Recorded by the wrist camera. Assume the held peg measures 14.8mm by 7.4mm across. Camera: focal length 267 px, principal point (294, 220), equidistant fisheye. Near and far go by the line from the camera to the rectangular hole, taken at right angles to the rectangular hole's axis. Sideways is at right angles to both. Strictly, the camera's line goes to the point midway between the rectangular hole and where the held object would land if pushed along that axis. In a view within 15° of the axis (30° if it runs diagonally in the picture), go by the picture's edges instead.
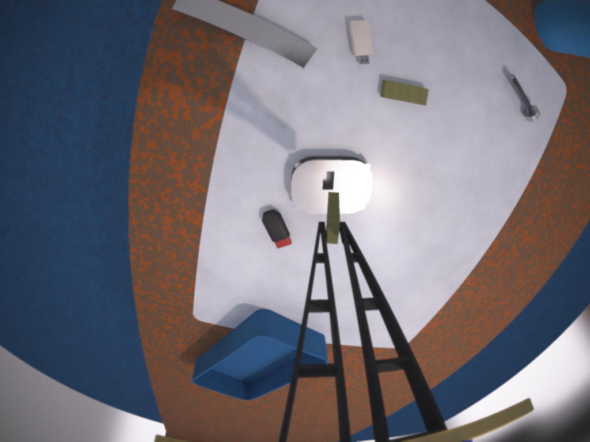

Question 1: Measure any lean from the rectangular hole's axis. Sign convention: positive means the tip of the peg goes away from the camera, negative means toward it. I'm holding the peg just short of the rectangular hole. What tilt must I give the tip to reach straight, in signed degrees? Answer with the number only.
-4

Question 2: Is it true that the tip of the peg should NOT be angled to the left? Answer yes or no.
no

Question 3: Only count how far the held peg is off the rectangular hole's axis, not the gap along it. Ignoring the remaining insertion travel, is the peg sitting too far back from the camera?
No.

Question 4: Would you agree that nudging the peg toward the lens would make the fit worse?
Yes

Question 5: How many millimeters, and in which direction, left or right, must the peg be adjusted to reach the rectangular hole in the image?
1.9 mm, right

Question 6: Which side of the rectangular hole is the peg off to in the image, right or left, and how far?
Left, 1.9 mm
